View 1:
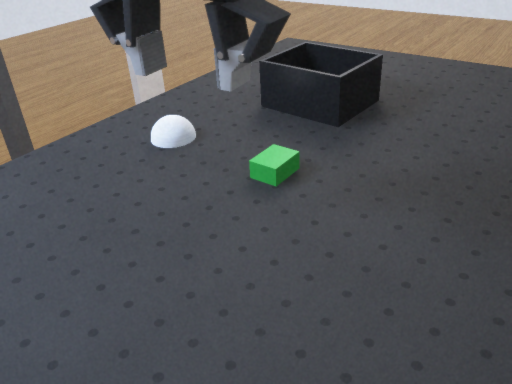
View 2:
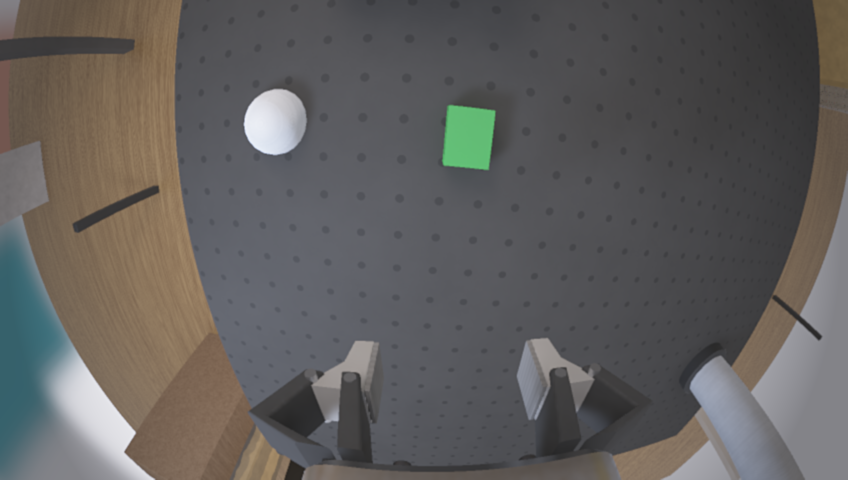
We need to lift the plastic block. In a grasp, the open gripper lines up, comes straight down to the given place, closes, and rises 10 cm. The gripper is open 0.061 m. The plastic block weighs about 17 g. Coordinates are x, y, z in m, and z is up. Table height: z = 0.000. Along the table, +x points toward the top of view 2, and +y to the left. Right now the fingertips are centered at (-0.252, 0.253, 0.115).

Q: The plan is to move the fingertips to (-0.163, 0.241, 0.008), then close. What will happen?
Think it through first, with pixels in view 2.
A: Open fingertips: (417, 128) and (511, 130)
Their height above the table: 0.008 m
Way in: clear.
The fingers overlap it by 0.009 m from their tips.
Width at the pads: 0.028 m
Once gripped, the pads press on it head-on.
Weight: about 17 g
Center of mass: (467, 136), 0.005 m horizontally from the middle of where it's gripped
The pads can hold that.
Answer: It's held firmly, and lifts cleanly.

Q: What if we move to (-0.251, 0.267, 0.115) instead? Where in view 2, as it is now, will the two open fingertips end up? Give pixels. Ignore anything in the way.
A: (350, 357) and (491, 359)

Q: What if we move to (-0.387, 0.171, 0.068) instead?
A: (500, 426) and (566, 418)

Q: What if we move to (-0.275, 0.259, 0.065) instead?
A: (386, 327) and (486, 327)

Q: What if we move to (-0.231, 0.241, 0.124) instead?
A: (405, 341) and (564, 336)

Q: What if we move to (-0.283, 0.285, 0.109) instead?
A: (329, 388) and (445, 394)

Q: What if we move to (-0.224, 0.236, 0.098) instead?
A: (420, 287) and (556, 285)

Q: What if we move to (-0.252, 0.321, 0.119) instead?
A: (243, 352) and (364, 366)
